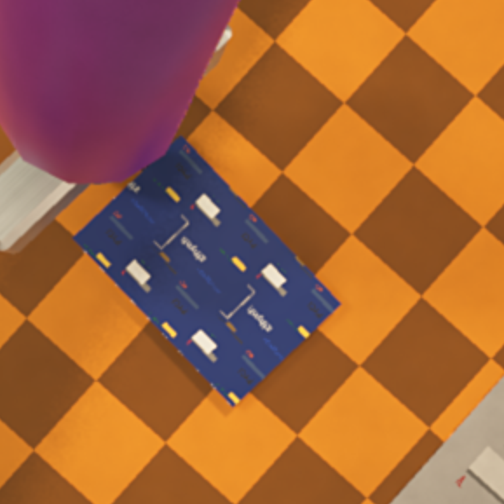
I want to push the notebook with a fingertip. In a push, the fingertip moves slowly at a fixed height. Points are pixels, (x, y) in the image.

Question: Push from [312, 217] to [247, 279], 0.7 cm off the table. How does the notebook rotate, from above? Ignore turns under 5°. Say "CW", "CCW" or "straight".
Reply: CW
